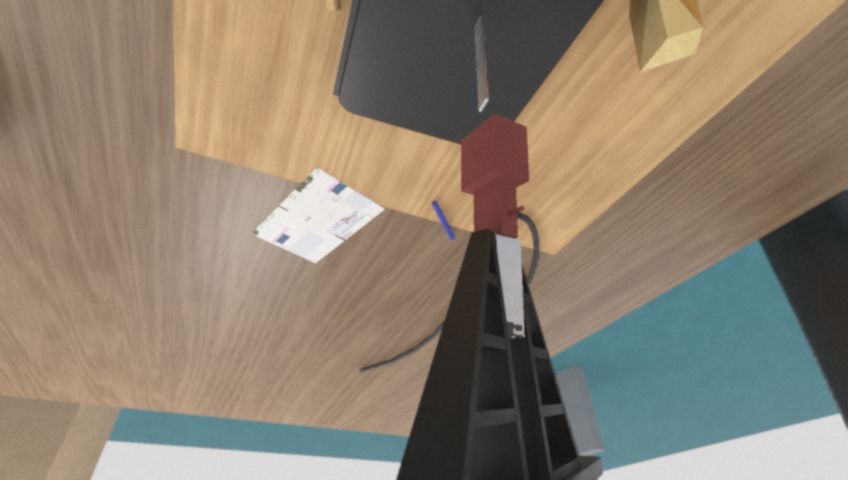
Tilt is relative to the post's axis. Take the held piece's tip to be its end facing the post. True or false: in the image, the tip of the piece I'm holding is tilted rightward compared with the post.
True
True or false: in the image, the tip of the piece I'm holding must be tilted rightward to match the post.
False
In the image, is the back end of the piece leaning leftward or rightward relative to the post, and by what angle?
Leftward, 2°
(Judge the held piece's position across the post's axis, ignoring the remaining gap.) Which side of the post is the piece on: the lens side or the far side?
the lens side
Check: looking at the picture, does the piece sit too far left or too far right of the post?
Too far right
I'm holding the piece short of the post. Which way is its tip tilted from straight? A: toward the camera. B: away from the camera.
A
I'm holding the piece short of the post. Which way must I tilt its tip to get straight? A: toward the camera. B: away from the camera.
B
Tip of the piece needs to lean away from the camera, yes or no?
Yes
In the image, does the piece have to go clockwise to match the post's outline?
No.
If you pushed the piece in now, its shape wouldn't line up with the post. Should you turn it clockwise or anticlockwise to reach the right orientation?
Turn it anticlockwise.
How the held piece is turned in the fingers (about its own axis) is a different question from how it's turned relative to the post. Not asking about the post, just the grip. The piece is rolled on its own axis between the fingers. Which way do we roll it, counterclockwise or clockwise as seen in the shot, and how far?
Clockwise, 29°
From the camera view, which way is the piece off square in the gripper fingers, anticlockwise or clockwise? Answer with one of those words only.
anticlockwise
